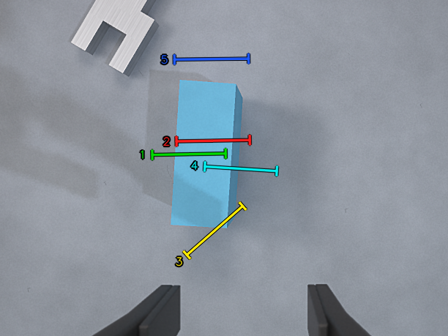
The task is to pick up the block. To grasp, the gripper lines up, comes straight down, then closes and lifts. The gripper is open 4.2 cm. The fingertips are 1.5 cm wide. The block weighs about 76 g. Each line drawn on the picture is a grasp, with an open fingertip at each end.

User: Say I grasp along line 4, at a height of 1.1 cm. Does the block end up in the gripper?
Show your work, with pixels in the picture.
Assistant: Open fingertips: [204, 166] and [276, 171]
Way in: a finger hits the block at [189, 180].
Answer: No.
